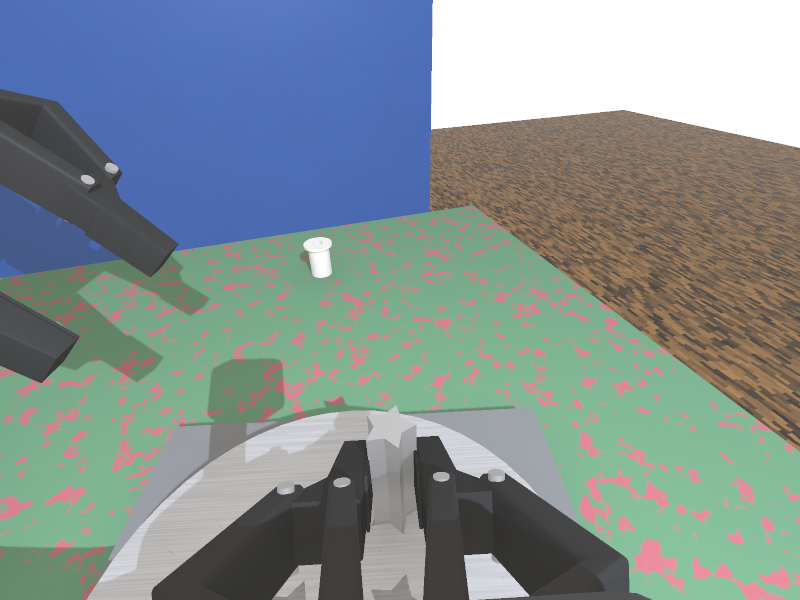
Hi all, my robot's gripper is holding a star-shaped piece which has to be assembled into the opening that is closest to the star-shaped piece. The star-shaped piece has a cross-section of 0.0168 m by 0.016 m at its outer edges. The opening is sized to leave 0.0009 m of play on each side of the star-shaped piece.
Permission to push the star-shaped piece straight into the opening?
Yes. It's lined up and straight, so push it straight in.

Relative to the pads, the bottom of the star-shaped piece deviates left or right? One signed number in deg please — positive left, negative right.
0

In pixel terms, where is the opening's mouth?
(393, 508)

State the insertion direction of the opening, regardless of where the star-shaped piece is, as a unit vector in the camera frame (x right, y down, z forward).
[0.03, 0.83, 0.56]

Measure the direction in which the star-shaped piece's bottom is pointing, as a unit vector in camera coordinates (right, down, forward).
[0.03, 0.83, 0.56]

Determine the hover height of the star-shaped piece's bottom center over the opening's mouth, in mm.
0 mm

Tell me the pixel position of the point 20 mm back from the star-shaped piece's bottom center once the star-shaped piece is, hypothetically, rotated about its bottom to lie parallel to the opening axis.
(392, 477)
